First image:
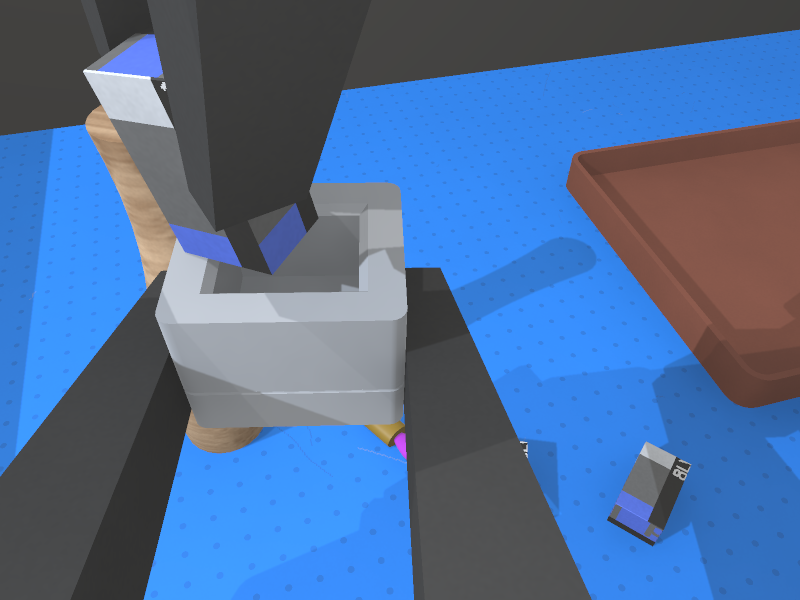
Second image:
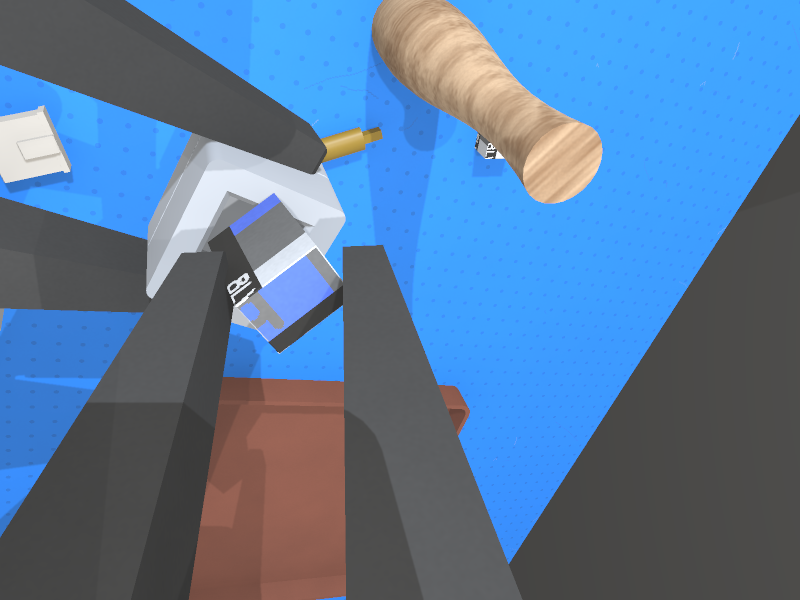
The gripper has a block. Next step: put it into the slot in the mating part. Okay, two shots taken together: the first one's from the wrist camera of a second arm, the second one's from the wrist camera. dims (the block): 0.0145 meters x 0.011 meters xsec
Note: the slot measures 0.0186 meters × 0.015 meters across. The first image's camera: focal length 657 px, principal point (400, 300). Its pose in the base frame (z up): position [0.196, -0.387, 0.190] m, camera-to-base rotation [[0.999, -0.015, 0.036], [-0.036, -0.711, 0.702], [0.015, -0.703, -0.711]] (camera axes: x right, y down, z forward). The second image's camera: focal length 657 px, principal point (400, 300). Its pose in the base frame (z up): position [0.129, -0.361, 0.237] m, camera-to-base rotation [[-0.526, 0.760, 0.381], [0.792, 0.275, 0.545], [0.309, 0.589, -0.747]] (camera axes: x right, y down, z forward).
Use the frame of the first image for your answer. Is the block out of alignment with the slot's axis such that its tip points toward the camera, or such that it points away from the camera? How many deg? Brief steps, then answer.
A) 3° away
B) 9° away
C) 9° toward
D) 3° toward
Tip at (252, 236)
10 mm back along its center line: (224, 174)
If it were straight, that would be at (239, 174)
The difference has a component of 2.9 px away from the camera
At about 4.95 px/mm, that's 2.9 / 4.95 = 0.6 mm
Its tail end leans asin(0.6 / 10) = 3° that way, so its tip points toward the camera
=> D
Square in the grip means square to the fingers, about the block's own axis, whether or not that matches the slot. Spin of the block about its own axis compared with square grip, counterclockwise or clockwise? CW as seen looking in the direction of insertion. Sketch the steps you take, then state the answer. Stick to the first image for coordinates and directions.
Across its tip, its midline runs from (227, 264) to (275, 210)
Square in the fingers, that would run from (214, 256) to (288, 217)
So it's rolled about 30° counterclockwise
=> counterclockwise
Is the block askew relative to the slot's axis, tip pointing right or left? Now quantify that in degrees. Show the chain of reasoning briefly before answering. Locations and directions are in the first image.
Tip at (252, 236)
10 mm back along its center line: (224, 174)
If it were straight, that would be at (239, 174)
The difference has a component of 15.7 px left
At about 8.48 px/mm, that's 15.7 / 8.48 = 1.9 mm
Its tail end leans asin(1.9 / 10) = 11° that way, so its tip points right
=> 11° right
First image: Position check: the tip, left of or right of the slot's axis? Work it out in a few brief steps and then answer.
Tip at (252, 236), slot at (289, 245)
Gap along the axis ≈ 1.8 mm
Pushed straight in, it lands at (254, 246)
Its miss has a component of 35.1 px left
Scale that way ≈ 7.58 px/mm
Offset = 35.1 / 7.58 = 4.6 mm
=> left
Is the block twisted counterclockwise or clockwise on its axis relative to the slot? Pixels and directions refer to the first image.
clockwise
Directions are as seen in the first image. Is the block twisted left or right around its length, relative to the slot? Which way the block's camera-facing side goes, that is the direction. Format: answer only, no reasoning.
left
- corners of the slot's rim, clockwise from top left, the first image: (227, 210), (359, 208), (358, 284), (210, 286)
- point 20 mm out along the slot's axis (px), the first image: (270, 113)
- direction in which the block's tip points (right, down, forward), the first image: [0.18, 0.68, 0.72]
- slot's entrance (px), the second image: (247, 255)
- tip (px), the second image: (259, 239)
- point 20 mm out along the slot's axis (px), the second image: (259, 320)
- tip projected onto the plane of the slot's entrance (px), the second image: (258, 234)
